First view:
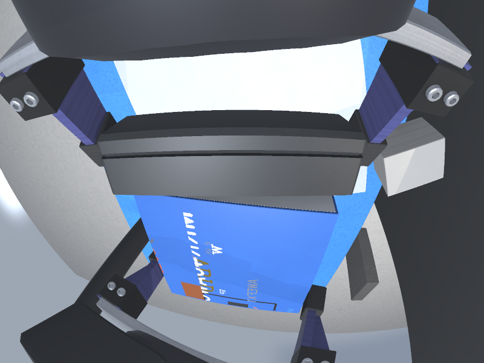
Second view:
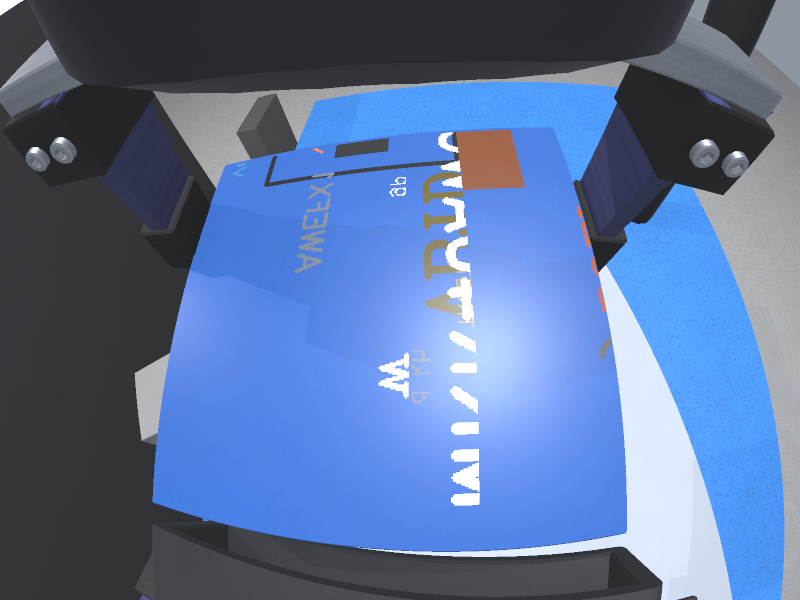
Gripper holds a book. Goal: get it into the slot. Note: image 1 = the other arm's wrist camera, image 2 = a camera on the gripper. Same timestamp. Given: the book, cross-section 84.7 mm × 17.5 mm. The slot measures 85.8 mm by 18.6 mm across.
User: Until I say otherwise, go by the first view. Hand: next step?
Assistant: Roll the book 10° clockwise, as seen from its rear end. Then push it straight in.

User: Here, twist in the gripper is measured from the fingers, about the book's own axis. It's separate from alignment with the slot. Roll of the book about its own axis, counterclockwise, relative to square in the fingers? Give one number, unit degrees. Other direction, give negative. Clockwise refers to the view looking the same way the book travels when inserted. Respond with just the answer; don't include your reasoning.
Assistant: -10
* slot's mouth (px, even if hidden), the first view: [230, 177]
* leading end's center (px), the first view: [231, 190]
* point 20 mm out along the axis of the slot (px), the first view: [232, 215]
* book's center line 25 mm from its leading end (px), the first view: [232, 233]
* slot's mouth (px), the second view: [368, 567]
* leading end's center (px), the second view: [367, 536]
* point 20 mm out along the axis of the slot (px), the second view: [370, 462]
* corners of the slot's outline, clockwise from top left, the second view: [171, 526], [228, 523], [609, 552], [635, 582]
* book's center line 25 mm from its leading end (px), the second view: [371, 402]
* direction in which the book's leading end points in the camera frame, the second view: [-0.02, 0.91, -0.41]
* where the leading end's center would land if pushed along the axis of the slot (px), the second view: [367, 567]
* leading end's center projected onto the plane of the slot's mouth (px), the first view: [230, 177]
